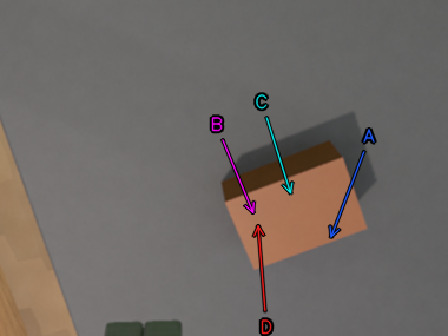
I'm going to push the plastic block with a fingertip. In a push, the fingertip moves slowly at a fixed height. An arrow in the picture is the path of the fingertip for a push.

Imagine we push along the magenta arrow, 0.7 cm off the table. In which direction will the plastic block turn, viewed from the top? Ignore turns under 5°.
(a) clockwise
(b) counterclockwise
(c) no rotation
b
